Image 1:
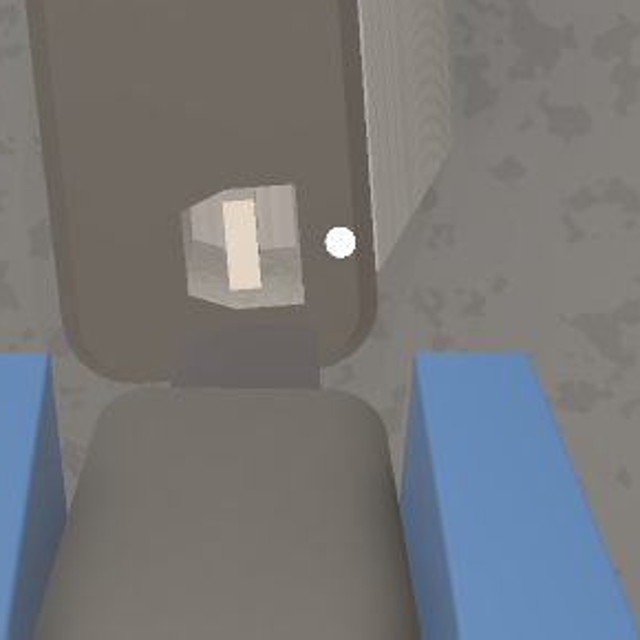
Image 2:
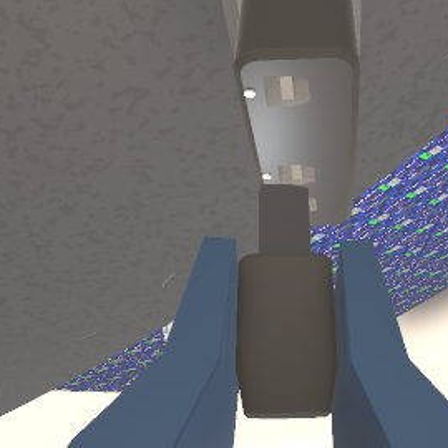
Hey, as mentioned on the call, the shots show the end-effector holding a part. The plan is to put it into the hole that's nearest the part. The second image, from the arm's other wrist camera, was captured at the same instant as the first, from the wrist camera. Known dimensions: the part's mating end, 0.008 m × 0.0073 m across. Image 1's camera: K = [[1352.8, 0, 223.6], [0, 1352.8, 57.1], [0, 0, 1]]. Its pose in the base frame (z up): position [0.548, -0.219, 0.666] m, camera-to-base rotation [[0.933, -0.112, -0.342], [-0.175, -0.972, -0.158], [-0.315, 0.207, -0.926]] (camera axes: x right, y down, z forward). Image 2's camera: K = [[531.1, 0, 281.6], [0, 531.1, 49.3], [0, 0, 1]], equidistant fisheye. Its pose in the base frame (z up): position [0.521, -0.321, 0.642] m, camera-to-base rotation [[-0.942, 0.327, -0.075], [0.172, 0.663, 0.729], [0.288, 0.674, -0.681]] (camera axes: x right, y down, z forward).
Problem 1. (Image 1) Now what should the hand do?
Tilt the part's rear end 2.1 degrees right, pivoting on its leading end. Turn it 4.6 degrees counterclockwise, as seen from its rear end. Shift the part 0.7 mm to the near side. Then push it straight in.
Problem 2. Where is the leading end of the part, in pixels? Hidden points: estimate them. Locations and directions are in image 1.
[246, 393]
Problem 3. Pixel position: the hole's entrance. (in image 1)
[242, 249]
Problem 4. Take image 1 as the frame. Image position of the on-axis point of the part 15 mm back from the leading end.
[238, 548]
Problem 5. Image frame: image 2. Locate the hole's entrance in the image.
[286, 91]
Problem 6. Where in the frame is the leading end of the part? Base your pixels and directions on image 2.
[283, 195]
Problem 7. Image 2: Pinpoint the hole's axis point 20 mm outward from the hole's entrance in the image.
[284, 189]
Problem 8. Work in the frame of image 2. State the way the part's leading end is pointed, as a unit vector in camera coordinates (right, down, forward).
[-0.01, -0.72, 0.69]
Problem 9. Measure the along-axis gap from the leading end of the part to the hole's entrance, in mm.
21.5 mm
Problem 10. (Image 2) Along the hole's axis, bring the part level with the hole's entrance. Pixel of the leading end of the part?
[286, 89]
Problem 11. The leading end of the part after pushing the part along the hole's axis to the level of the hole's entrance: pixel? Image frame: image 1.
[242, 258]
